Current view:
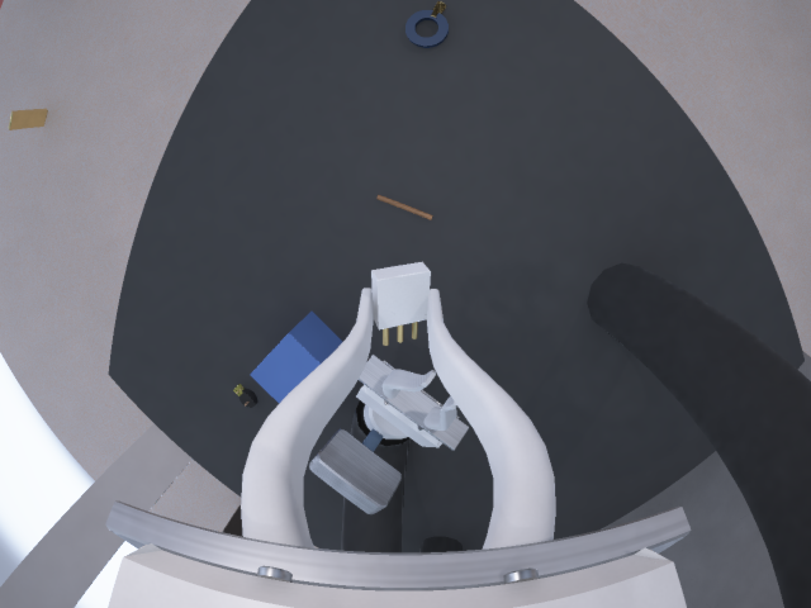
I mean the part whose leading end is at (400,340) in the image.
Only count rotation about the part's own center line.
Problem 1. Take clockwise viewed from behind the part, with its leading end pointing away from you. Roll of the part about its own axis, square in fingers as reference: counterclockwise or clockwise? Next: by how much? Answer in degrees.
Counterclockwise, 19.9°
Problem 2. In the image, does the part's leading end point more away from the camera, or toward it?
Away
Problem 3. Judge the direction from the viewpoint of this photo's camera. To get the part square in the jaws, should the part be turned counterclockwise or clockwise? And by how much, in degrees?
Clockwise, 19.9°
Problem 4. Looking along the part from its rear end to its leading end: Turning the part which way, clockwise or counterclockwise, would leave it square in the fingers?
Clockwise
